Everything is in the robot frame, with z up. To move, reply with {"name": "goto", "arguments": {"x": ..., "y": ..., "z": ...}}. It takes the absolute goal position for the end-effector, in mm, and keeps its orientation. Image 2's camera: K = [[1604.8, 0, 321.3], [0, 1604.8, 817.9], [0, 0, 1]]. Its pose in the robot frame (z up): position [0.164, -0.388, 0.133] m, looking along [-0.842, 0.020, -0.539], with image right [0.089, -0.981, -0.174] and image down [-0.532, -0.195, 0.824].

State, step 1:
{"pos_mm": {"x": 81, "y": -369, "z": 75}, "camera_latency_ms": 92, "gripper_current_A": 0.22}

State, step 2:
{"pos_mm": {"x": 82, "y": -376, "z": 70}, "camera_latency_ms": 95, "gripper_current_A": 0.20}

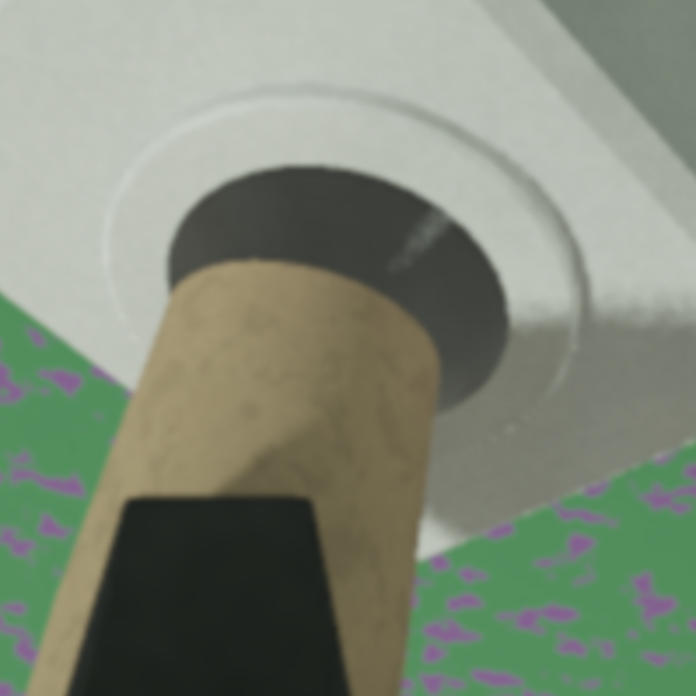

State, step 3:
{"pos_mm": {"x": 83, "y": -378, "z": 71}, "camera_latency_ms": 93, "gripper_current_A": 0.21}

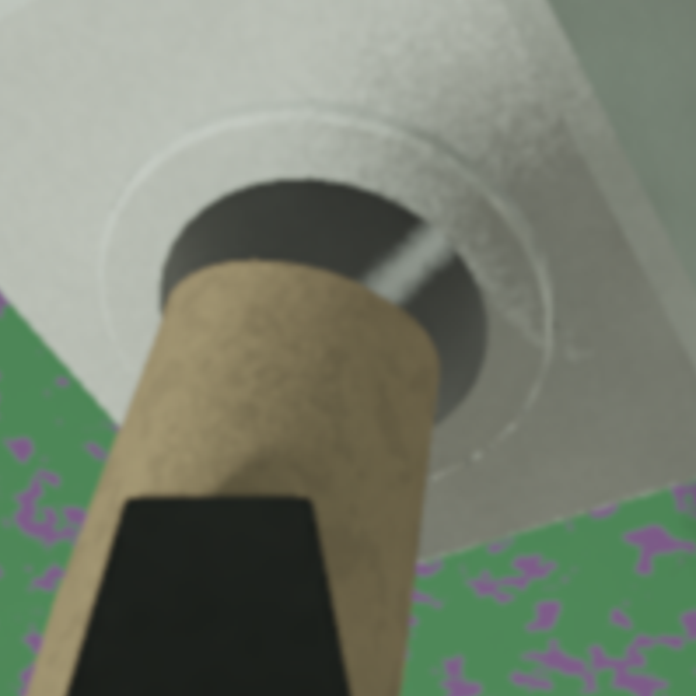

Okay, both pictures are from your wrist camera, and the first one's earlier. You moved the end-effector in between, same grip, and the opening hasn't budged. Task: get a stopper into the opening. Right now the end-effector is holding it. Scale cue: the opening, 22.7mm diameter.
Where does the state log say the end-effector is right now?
{"x": 83, "y": -378, "z": 71}
